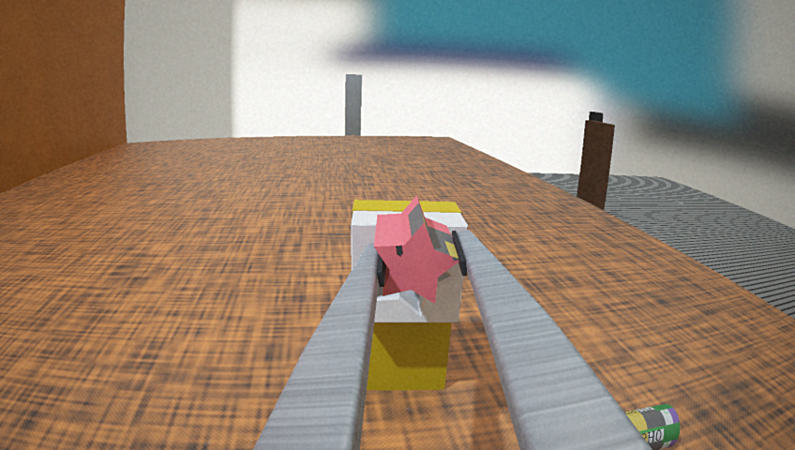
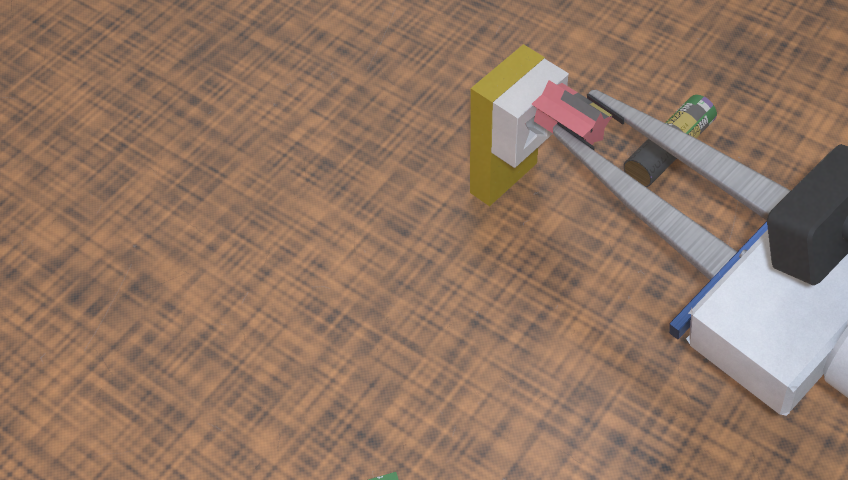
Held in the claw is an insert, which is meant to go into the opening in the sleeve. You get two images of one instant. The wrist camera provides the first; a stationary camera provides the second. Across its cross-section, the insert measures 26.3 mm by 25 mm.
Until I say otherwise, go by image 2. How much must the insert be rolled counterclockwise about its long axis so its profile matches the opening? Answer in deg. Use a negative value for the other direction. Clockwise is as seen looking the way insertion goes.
-10
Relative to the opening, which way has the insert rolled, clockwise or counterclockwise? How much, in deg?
10 degrees counterclockwise
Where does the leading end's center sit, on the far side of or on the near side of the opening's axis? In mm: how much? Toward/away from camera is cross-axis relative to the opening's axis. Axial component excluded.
15.7 mm to the near side
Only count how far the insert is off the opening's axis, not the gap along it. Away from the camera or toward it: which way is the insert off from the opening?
toward
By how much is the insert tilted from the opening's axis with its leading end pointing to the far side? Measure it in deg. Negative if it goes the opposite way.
2
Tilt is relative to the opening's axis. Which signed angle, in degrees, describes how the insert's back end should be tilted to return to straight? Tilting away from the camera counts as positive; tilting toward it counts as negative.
+2°
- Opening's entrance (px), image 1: [407, 276]
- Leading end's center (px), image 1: [410, 230]
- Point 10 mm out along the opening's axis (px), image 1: [409, 287]
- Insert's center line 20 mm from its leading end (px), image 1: [412, 248]
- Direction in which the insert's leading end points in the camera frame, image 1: [-0.02, -0.28, 0.96]
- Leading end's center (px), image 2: [545, 99]
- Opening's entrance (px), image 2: [541, 121]
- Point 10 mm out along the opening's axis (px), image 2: [555, 130]
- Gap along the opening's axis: 1.7 mm
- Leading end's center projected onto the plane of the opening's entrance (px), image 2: [543, 97]
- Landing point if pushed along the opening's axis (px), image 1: [409, 229]
